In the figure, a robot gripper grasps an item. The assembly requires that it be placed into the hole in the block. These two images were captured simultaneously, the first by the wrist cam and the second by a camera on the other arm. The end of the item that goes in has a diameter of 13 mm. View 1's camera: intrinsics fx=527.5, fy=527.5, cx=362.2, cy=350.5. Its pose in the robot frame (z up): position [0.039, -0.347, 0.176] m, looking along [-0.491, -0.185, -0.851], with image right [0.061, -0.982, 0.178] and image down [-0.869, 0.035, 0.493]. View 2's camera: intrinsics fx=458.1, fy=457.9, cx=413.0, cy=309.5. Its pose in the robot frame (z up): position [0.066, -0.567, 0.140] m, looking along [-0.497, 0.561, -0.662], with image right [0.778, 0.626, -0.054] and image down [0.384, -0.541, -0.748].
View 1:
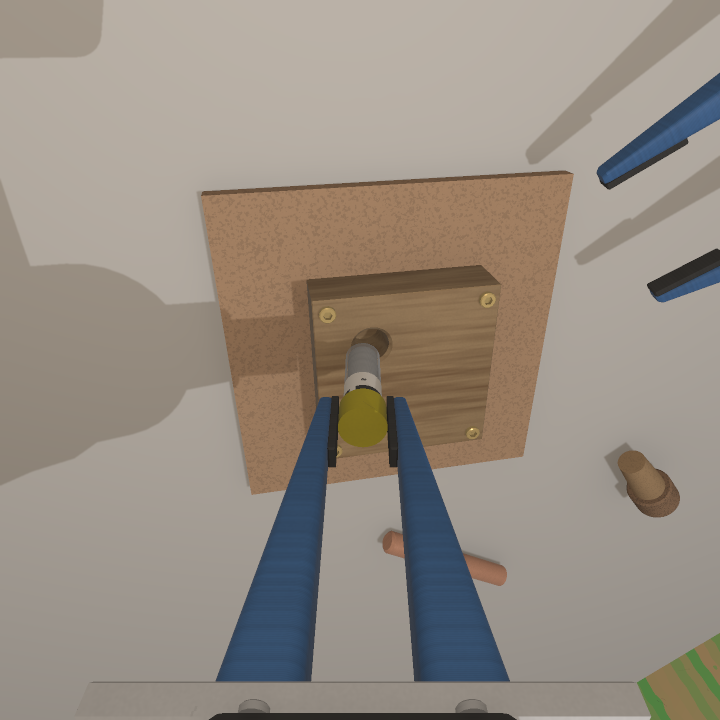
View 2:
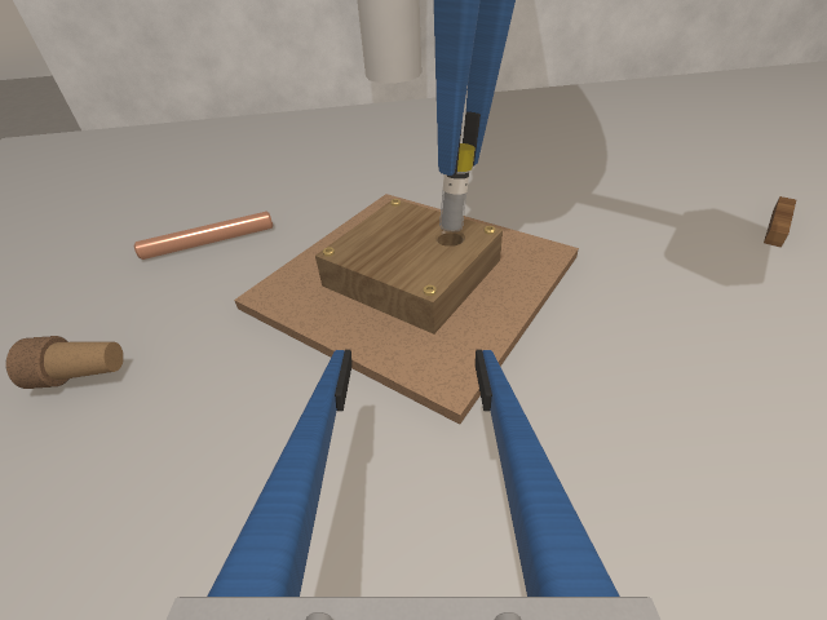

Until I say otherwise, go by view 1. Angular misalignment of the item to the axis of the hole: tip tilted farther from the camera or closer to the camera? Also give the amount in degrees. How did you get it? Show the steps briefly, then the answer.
Tip at (362, 356)
30 mm back along its center line: (362, 401)
If it were straight, that would be at (378, 401)
The difference has a component of 4.2 px closer to the camera
At about 2.37 px/mm, that's 4.2 / 2.37 = 1.8 mm
Its tail end leans asin(1.8 / 30) = 3° that way, so its tip points farther from the camera
Answer: Farther, 3 deg

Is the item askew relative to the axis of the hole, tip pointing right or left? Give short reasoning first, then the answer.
Tip at (362, 356)
30 mm back along its center line: (362, 401)
If it were straight, that would be at (378, 401)
The difference has a component of 14.9 px left
At about 2.96 px/mm, that's 14.9 / 2.96 = 5.0 mm
Its tail end leans asin(5.0 / 30) = 10° that way, so its tip points right
Answer: Right

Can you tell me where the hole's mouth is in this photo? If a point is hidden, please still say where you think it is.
(371, 346)

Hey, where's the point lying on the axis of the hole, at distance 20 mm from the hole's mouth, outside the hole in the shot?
(382, 373)

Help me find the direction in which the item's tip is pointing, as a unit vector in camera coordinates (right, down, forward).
[0.00, -0.50, 0.87]

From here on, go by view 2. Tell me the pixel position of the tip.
(450, 227)

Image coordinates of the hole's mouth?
(450, 237)

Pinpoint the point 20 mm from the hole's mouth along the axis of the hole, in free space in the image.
(450, 205)

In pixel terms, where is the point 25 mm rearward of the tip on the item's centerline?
(455, 183)

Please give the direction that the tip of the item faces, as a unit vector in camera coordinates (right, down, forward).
[-0.05, 0.83, 0.55]

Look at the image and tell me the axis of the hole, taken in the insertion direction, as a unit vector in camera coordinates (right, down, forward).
[0.05, 0.75, 0.66]

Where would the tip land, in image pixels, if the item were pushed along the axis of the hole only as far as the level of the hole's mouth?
(450, 233)

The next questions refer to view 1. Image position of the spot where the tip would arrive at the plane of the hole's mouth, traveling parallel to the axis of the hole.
(361, 352)

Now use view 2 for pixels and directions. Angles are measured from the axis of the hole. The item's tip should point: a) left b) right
b

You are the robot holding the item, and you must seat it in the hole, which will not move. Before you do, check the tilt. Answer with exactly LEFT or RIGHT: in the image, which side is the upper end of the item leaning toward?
RIGHT
